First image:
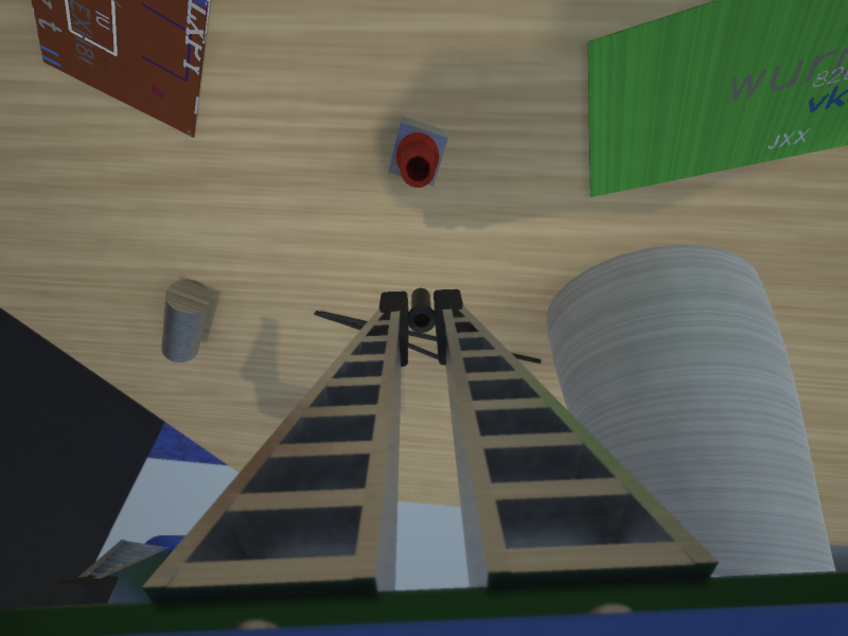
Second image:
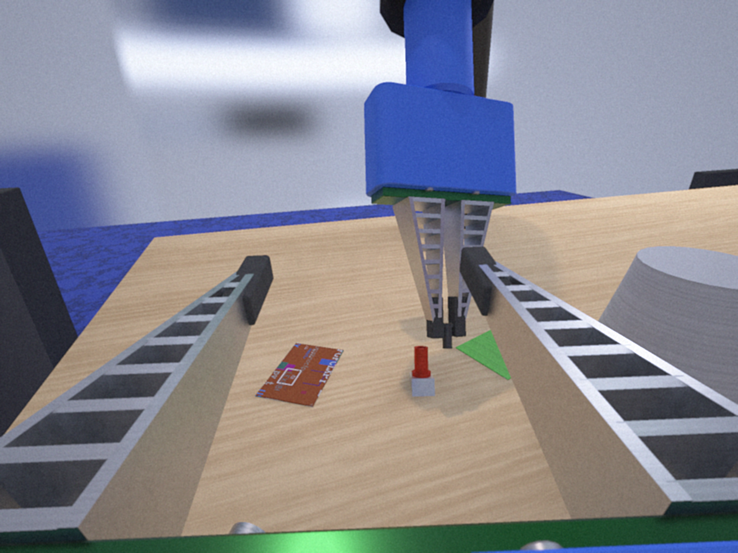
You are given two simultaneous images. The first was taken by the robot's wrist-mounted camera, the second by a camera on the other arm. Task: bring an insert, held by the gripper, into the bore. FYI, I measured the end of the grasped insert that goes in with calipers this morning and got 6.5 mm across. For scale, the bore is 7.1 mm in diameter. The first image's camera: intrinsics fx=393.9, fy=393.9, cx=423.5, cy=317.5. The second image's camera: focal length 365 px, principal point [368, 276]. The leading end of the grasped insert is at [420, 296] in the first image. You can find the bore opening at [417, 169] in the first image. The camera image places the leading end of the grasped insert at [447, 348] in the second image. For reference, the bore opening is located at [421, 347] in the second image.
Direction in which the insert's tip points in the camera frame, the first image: [-0.02, -0.49, 0.87]
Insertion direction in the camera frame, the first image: [-0.02, -0.54, 0.84]
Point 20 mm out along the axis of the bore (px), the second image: [420, 321]
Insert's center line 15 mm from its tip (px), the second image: [446, 325]
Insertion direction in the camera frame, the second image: [0.01, 1.00, 0.03]
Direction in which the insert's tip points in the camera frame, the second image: [0.02, 1.00, -0.03]
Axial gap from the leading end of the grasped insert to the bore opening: 8 mm
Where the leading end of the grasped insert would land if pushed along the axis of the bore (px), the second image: [447, 359]
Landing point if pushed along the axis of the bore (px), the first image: [420, 286]
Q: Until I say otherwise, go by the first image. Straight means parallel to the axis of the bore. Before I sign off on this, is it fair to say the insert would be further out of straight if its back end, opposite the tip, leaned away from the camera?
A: No
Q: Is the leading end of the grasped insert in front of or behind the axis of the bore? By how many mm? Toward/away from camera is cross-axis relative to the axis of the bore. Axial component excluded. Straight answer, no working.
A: Behind, 40 mm
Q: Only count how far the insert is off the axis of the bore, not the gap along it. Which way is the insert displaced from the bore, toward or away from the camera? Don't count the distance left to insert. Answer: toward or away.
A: away
